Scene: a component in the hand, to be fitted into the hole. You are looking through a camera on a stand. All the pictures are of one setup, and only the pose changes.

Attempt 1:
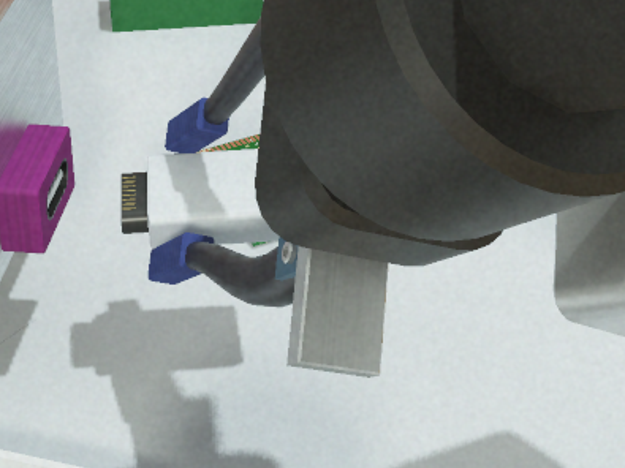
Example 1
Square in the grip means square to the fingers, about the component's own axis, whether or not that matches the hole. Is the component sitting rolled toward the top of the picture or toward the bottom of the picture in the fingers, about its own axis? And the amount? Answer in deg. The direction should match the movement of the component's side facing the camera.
up, 30 deg
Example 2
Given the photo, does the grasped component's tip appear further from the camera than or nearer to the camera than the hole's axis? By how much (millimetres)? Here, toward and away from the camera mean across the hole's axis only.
nearer, 0.1 mm
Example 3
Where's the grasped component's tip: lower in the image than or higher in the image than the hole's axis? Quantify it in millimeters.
lower, 2.7 mm
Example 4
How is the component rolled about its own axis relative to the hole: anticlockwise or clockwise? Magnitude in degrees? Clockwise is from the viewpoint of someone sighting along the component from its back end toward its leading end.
anticlockwise, 10 deg

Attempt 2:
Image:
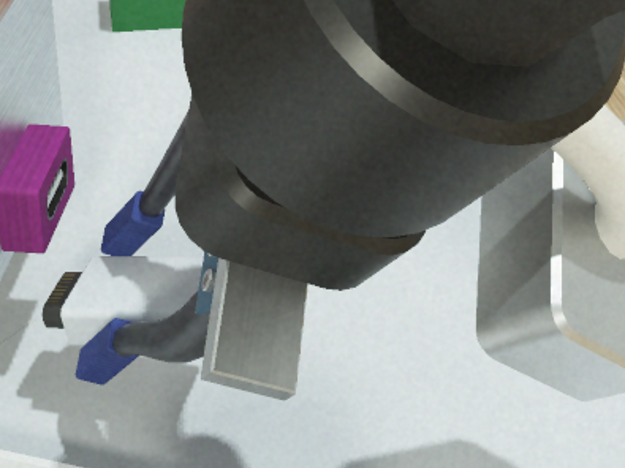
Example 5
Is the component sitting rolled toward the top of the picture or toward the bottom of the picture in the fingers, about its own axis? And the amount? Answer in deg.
up, 29 deg
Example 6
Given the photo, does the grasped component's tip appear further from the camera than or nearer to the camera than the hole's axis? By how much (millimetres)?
further, 4.9 mm
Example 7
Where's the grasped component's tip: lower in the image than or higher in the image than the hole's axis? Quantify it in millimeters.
lower, 30.5 mm
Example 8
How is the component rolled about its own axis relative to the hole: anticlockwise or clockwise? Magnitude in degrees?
clockwise, 1 deg

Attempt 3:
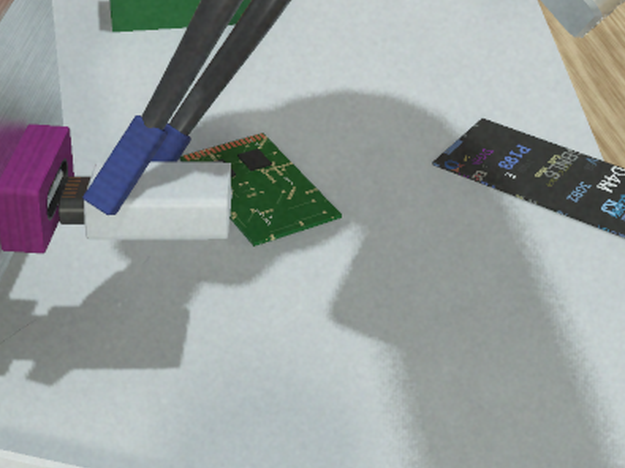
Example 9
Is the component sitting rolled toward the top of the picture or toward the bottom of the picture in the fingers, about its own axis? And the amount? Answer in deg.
down, 26 deg
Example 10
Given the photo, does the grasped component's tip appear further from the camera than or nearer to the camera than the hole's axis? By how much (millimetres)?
further, 2.2 mm
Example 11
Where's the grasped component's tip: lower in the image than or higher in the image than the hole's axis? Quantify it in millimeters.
lower, 3.0 mm
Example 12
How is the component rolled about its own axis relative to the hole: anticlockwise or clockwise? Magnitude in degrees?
clockwise, 9 deg
